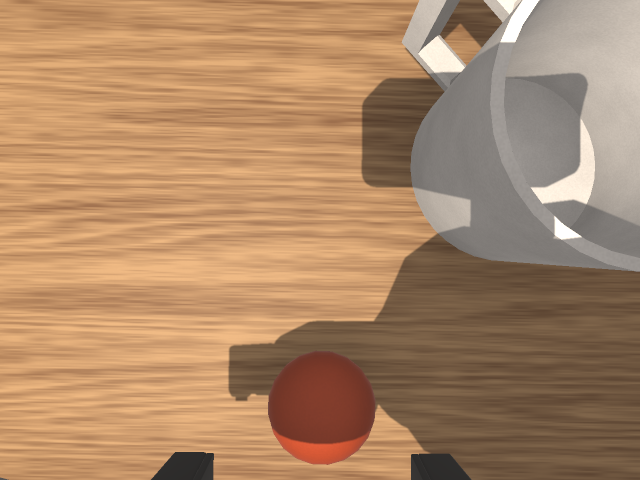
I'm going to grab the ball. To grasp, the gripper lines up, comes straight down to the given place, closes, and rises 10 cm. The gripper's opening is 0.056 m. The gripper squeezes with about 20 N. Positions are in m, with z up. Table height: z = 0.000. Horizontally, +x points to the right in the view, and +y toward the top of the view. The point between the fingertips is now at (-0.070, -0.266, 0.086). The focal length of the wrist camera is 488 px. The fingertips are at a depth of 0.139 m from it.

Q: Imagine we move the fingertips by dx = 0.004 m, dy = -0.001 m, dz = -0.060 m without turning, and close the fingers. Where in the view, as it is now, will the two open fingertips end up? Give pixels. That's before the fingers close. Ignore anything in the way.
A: (255, 410) and (392, 410)

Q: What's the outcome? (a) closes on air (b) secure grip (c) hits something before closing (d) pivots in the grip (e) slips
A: b
